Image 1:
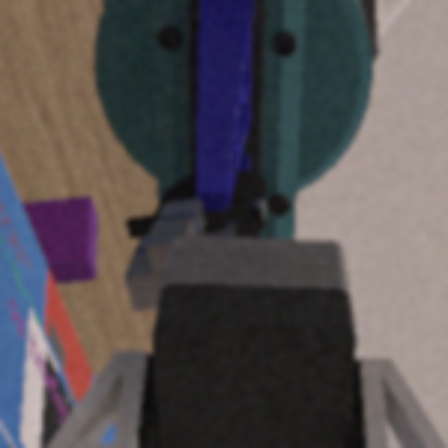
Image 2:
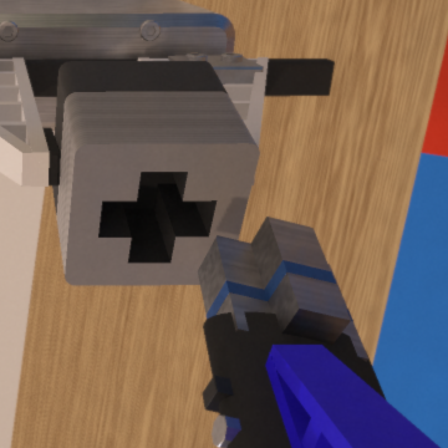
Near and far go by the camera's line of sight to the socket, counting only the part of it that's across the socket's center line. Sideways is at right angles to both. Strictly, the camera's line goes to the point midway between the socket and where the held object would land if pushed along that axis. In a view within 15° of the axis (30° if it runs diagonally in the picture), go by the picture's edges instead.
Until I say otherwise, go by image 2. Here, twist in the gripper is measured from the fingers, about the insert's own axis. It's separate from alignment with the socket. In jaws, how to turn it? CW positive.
-13°
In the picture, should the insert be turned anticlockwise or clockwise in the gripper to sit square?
anticlockwise
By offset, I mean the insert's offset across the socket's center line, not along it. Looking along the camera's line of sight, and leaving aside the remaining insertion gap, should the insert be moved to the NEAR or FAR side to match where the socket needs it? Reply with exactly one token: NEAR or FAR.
NEAR
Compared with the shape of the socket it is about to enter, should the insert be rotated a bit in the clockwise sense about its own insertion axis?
No
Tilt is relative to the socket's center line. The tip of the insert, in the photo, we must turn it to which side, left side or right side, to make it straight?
left
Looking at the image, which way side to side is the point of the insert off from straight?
Right
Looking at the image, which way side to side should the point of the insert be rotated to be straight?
Left
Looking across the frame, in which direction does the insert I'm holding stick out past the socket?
To the right.
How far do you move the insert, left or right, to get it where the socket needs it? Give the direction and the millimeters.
10.3 mm left
